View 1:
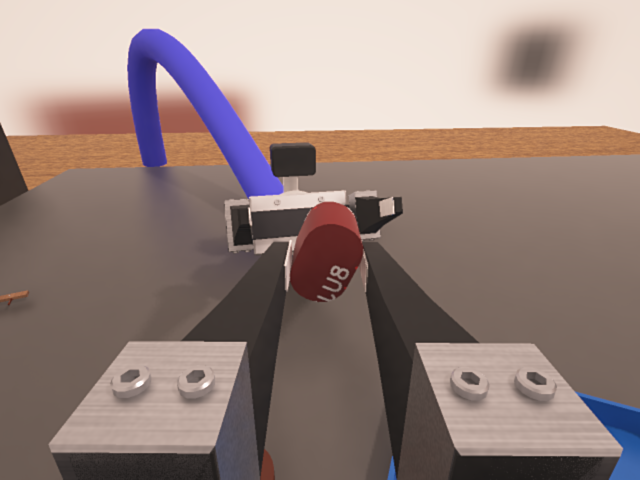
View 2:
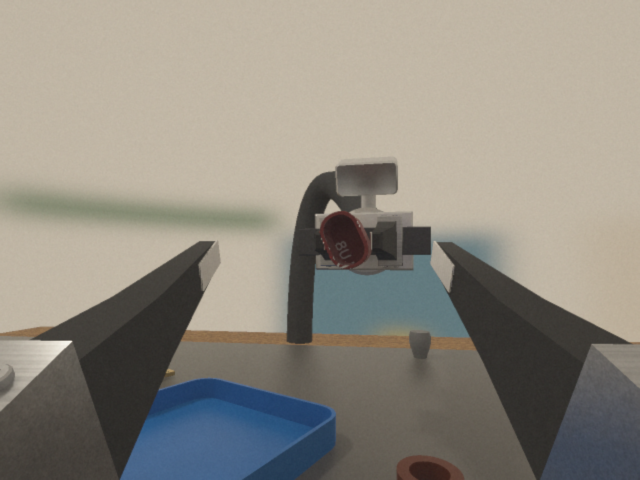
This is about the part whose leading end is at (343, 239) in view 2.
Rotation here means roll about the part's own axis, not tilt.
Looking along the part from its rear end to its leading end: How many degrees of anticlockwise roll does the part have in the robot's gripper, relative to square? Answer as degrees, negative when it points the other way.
-24

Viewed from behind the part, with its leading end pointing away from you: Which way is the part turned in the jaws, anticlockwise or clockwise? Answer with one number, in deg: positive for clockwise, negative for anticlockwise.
24

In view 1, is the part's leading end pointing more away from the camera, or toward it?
away

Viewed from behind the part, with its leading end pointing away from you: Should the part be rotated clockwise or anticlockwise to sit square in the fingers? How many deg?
anticlockwise, 24 degrees
